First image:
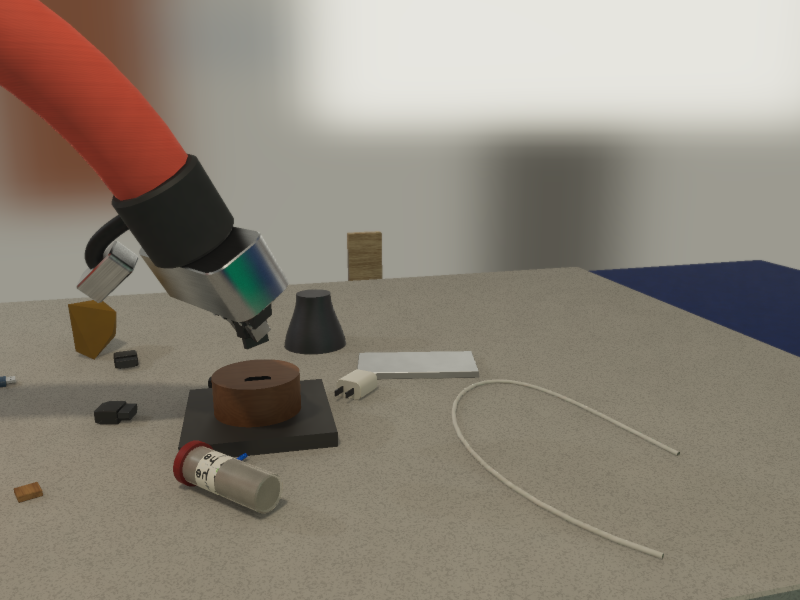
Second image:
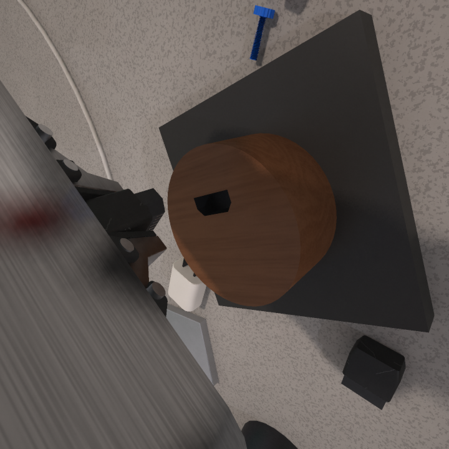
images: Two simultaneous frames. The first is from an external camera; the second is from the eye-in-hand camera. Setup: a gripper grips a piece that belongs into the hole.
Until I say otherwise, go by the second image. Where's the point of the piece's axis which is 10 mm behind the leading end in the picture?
(130, 223)
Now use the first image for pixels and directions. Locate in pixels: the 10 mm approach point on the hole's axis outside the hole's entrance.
(257, 368)
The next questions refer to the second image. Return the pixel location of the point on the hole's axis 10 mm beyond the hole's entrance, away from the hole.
(197, 210)
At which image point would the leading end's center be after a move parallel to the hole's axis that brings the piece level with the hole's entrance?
(209, 193)
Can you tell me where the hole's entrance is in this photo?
(212, 204)
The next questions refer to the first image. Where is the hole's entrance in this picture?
(257, 378)
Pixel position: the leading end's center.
(255, 344)
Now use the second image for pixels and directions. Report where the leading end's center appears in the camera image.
(149, 215)
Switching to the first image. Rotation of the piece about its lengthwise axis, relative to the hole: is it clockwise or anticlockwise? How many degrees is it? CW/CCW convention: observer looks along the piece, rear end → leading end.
Anticlockwise, 31 degrees
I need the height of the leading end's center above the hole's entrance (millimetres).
34 mm
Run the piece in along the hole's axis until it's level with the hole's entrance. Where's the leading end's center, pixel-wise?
(257, 380)
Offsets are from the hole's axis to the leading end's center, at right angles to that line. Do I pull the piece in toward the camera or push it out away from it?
Push it out away from the camera, 5 mm.
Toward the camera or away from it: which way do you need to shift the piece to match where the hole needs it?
Away
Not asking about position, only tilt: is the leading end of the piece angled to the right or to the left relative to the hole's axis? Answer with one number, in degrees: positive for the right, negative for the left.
9
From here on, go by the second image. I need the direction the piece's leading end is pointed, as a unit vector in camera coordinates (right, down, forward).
[0.53, -0.31, 0.79]
